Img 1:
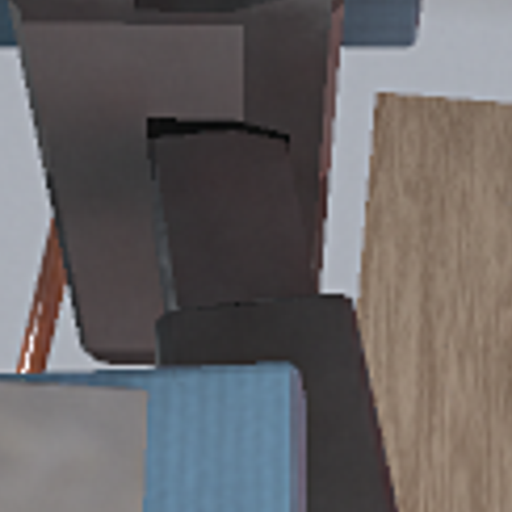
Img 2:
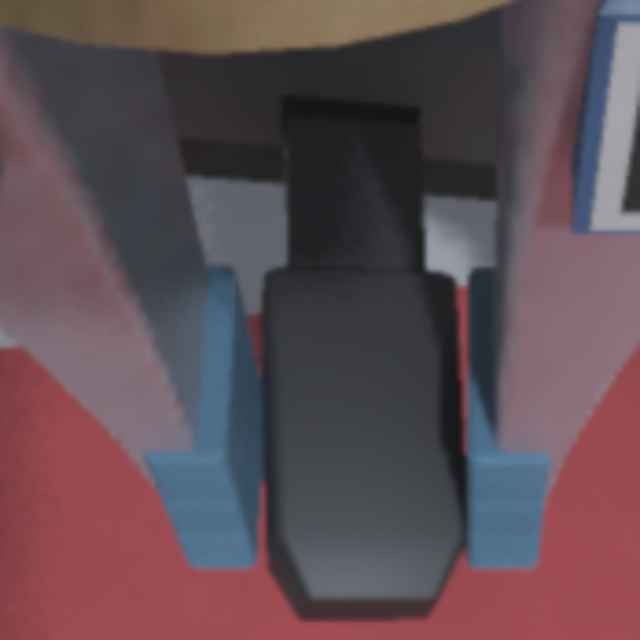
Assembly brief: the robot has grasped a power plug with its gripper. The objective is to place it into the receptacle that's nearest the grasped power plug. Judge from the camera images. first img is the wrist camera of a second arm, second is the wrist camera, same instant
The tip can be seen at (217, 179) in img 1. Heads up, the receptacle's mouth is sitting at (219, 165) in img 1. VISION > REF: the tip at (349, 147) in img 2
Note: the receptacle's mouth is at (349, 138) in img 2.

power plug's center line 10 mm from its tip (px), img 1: (235, 282)
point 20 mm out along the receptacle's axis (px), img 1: (214, 389)
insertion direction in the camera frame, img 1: [-0.01, -0.88, 0.47]
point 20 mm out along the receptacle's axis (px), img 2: (343, 297)
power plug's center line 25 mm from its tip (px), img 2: (358, 368)
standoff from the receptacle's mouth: 1.3 mm
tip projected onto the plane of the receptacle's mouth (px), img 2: (349, 137)
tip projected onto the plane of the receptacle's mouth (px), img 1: (217, 165)

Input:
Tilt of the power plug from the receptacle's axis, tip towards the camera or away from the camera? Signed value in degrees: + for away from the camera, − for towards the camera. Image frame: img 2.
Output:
-9

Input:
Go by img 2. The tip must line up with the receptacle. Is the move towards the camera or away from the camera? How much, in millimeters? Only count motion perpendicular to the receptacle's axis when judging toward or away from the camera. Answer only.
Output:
0.1 mm away

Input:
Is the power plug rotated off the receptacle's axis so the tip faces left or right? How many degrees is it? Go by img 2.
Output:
4° left

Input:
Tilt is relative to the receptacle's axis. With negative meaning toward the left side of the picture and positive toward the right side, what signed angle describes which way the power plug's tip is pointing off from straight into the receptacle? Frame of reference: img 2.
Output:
-4°
